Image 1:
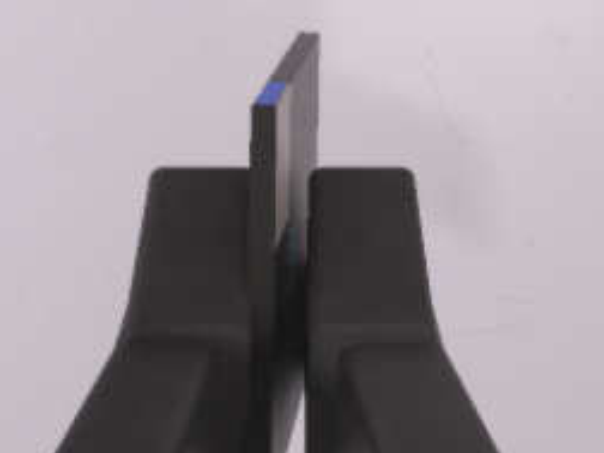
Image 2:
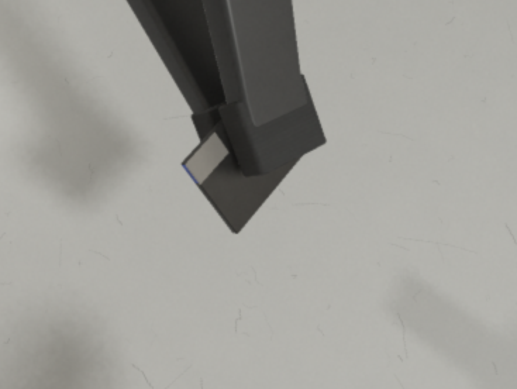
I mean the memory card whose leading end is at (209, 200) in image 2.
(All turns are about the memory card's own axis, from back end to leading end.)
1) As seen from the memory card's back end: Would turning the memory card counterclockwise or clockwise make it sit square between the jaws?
Clockwise
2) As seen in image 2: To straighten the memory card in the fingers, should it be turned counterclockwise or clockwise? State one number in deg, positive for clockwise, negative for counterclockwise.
-9
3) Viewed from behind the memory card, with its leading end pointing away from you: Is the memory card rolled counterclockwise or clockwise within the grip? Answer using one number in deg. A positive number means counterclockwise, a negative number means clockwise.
9
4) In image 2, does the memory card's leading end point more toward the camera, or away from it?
Toward
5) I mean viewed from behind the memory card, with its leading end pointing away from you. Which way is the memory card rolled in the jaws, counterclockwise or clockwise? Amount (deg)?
9 deg counterclockwise
